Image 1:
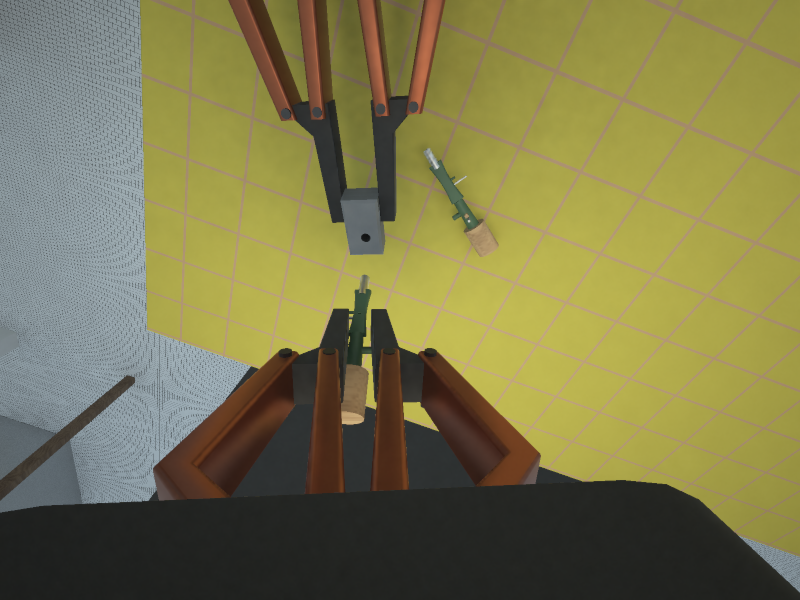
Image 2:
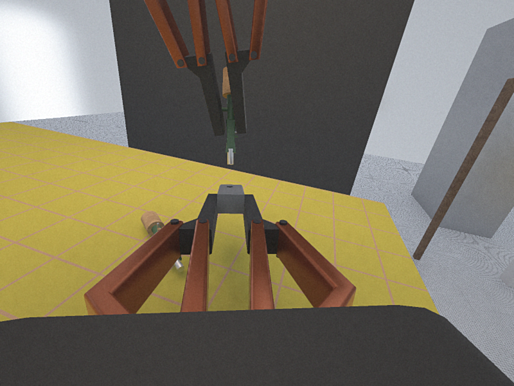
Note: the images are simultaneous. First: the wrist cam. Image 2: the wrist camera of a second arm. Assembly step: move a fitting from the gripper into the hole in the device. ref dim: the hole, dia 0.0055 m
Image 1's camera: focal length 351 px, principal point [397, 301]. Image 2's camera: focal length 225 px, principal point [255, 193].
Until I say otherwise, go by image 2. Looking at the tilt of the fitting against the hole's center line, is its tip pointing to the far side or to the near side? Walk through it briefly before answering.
If it were straight, the fitting would be seen about 85° from end-on
It's seen about 95° from end-on
Its tail end leans 95 - 85 = 10° to the far side, so its tip points to the near side
So: Near side

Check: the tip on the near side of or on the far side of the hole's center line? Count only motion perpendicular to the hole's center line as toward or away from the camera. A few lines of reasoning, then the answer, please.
Image 2: tip at [230, 164], hole at [229, 186]
Image 1: tip at [365, 277], hole at [365, 237]
Let g be the gap along the axis, d the offset away from image 2's camera, and s the offset to the right in image 2
s ≈ 0.2 mm
In image 2 it looks 19.5 mm out along the axis: 0.98 g + 0.19 d = 19.5
In image 1 it looks 21.5 mm out along the axis: 0.55 g + 0.79 d + 0.27 s = 21.5
Solving: g = 16.9 mm, d = 15.4 mm
So: Far side
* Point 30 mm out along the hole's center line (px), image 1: [358, 269]
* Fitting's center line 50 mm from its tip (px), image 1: [354, 356]
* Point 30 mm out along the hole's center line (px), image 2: [230, 149]
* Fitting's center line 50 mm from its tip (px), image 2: [231, 105]
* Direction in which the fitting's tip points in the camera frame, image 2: [-0.02, 1.00, 0.05]
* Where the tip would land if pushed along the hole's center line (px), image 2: [230, 183]
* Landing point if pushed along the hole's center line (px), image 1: [368, 260]
